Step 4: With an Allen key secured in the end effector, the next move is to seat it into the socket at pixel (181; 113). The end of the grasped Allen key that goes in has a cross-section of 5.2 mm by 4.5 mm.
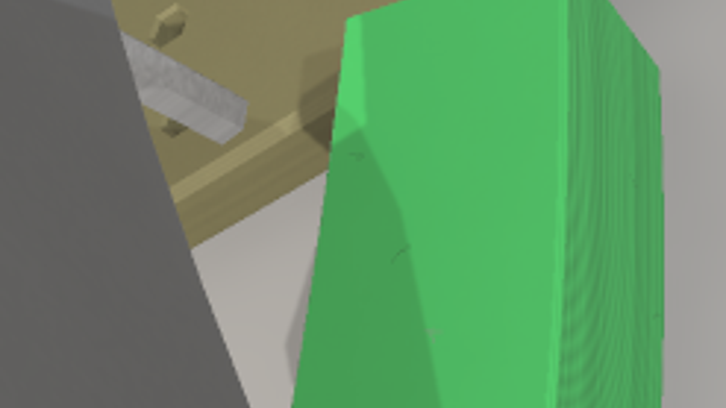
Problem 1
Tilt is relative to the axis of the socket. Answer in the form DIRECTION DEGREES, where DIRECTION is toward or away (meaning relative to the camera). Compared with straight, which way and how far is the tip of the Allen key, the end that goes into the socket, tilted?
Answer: away 5
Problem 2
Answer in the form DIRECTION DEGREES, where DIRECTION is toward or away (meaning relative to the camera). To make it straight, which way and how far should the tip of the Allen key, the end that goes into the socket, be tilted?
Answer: toward 5
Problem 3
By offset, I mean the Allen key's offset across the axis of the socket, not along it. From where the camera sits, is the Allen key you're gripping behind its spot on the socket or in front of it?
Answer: In front
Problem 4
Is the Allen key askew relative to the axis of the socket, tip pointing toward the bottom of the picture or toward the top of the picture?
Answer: up
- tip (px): (229, 118)
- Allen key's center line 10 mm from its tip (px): (156, 80)
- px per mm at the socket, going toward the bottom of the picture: 8.5
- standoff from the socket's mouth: 18 mm
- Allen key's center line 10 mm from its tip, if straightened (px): (161, 62)
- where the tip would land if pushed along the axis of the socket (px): (336, 207)
